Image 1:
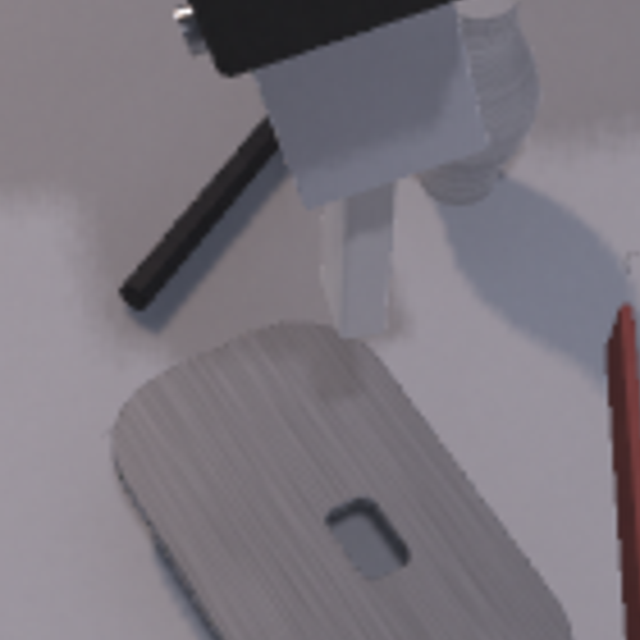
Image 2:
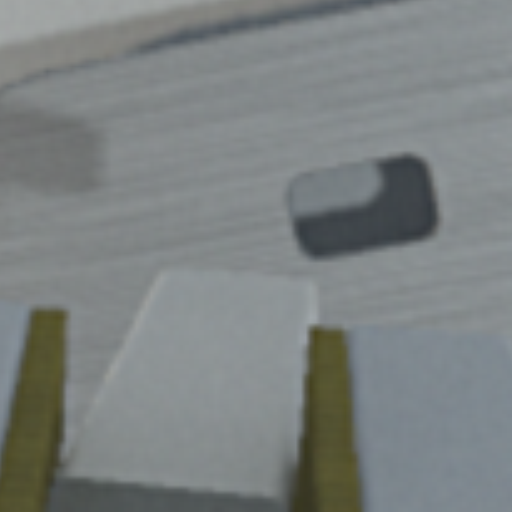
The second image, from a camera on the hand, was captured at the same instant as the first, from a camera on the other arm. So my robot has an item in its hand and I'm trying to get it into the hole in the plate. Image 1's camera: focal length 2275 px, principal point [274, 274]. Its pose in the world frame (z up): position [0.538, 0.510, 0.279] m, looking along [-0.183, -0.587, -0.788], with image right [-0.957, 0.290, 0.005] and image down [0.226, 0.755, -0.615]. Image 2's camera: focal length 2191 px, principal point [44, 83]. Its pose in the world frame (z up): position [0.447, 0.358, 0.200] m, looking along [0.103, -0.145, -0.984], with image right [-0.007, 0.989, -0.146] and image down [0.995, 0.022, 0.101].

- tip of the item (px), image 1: [352, 302]
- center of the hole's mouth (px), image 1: [368, 537]
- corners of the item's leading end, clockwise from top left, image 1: [318, 273], [364, 264], [387, 331], [340, 340]
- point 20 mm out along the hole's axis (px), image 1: [374, 456]
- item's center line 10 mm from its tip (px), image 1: [356, 251]
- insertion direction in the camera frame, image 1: [-0.01, 0.62, 0.79]
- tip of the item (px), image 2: [234, 315]
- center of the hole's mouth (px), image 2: [363, 207]
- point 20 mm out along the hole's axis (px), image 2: [362, 248]
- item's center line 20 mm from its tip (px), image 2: [214, 383]
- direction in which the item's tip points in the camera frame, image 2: [0.14, -0.09, 0.99]
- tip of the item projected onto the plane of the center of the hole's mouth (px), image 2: [264, 215]
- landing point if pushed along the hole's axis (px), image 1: [342, 488]

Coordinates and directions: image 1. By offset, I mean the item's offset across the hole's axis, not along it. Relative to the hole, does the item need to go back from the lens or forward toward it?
Forward toward the lens, 7.6 mm.

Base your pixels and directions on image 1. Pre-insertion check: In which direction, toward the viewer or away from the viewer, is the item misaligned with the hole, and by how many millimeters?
Away from the viewer, 7.6 mm

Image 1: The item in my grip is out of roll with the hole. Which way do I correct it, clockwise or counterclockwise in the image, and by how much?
Counterclockwise, by 16°.

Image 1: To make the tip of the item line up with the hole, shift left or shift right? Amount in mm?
right, 3.9 mm

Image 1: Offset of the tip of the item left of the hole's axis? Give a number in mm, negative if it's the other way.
3.9

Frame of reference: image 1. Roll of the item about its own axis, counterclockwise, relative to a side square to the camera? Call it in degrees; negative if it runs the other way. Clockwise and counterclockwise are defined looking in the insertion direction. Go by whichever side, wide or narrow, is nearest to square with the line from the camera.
18
